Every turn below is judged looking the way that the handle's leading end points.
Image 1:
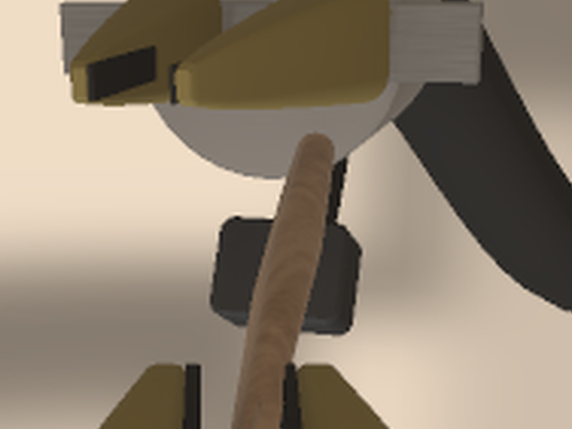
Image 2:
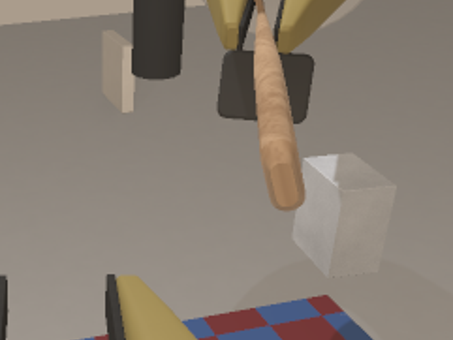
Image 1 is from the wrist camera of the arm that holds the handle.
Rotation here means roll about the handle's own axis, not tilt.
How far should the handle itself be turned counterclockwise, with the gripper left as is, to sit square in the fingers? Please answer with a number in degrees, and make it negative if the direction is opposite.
18
